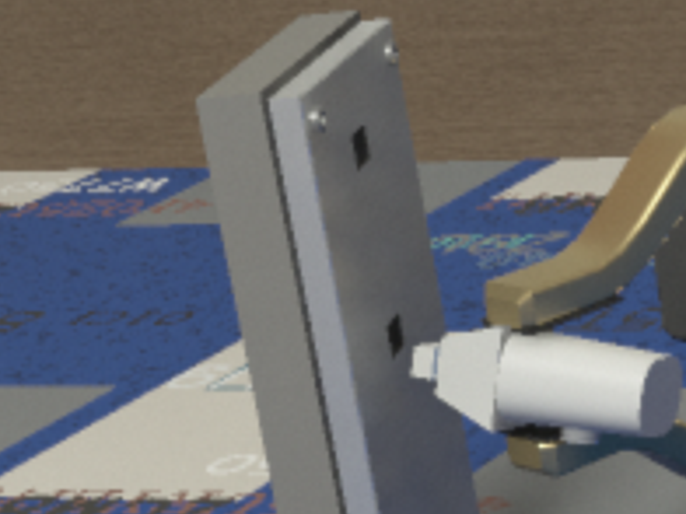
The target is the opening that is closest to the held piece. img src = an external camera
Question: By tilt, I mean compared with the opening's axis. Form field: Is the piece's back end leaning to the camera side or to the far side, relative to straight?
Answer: The back end leans 10° to the camera side.

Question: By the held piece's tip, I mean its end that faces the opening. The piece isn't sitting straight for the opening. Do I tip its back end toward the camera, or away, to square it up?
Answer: Away

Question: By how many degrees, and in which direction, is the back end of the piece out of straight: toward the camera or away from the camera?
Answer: 10°, toward the camera

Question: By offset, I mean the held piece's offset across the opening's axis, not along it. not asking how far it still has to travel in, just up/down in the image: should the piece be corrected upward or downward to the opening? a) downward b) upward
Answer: b

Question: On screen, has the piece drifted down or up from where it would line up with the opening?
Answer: Down

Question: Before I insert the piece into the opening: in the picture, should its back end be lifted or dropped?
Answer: Lifted

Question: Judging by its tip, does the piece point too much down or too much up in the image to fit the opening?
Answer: up

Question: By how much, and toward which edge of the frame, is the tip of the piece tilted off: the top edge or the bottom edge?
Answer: 13° toward the top edge
